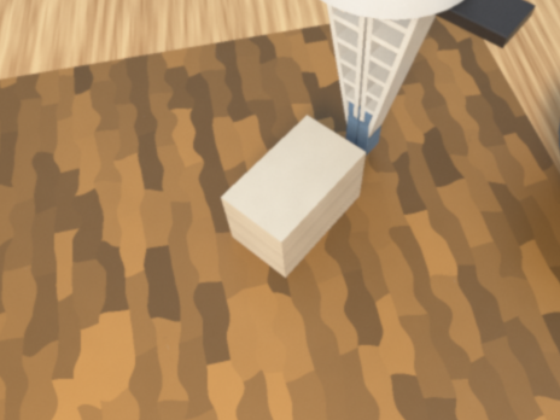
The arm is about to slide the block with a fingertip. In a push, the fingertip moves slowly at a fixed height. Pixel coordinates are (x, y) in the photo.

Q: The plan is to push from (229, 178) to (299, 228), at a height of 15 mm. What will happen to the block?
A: It slides, and turns counterclockwise by about 35° (seen from above).
